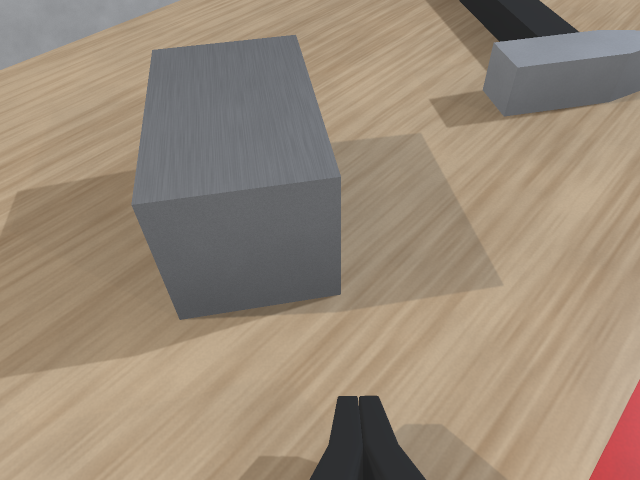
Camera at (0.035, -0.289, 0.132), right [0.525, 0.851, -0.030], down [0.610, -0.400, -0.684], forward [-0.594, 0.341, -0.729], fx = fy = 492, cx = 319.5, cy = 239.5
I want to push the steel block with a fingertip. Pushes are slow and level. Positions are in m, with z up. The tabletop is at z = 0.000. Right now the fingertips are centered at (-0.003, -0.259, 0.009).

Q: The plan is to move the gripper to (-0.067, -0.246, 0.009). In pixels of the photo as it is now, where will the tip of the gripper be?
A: (279, 254)

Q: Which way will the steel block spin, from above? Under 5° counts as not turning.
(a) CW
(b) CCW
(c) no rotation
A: c

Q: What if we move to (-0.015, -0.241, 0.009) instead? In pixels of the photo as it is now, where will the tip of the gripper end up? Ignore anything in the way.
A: (385, 364)
